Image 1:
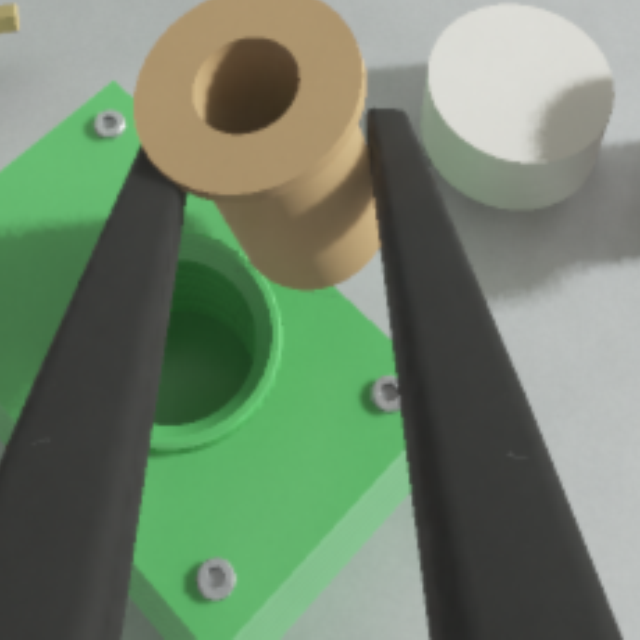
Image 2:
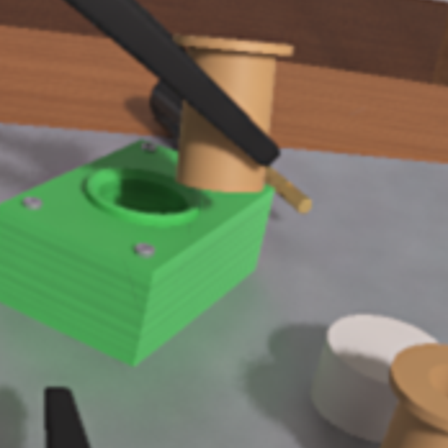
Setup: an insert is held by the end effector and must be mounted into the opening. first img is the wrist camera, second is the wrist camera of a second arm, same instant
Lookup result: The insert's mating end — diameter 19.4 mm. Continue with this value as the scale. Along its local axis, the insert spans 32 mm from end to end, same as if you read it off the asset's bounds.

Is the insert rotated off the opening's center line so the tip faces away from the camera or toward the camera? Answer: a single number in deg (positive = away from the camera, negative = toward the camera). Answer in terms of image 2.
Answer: -14

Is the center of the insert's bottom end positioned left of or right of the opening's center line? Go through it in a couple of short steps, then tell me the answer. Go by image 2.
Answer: Tip at [219, 184], opening at [144, 190]
Gap along the axis ≈ 10.4 mm
Pushed straight in, it lands at [210, 226]
Its miss has a component of 71.5 px right
Scale that way ≈ 4.35 px/mm
Offset = 71.5 / 4.35 = 16.4 mm
Answer: Right

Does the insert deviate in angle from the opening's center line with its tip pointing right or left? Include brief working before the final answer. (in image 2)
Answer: Tip at [219, 184]
30 mm back along its center line: [232, 47]
If it were straight, that would be at [245, 53]
The difference has a component of 13.1 px left
At about 4.69 px/mm, that's 13.1 / 4.69 = 2.8 mm
Its top leans asin(2.8 / 30) = 5° that way, so its tip points right
Answer: Right

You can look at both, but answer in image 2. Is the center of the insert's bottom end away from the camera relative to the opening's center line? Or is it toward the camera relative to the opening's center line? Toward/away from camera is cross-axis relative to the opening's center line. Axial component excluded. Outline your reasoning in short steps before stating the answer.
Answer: Image 2: tip at [219, 184], opening at [144, 190]
Image 1: tip at [312, 215], opening at [171, 332]
Let g be the gap along the axis, d the offset away from image 2's camera, and s the offset to the right in image 2
s ≈ 16.4 mm
In image 2 it looks 4.3 mm out along the axis: 0.92 g + 0.39 d - 0.01 s = 4.3
In image 1 it looks 19.4 mm across the axis (right is positive): -0.86 d + 0.51 s = 19.4
Solving: g = 10.3 mm, d = -12.8 mm
Answer: Toward
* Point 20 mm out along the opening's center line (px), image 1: [162, 261]
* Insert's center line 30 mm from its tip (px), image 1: [249, 92]
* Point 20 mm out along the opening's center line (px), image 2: [158, 111]
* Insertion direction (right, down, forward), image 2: [-0.10, 0.91, 0.40]
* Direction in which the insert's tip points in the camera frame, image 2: [-0.07, 0.98, 0.16]
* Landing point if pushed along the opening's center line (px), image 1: [311, 253]
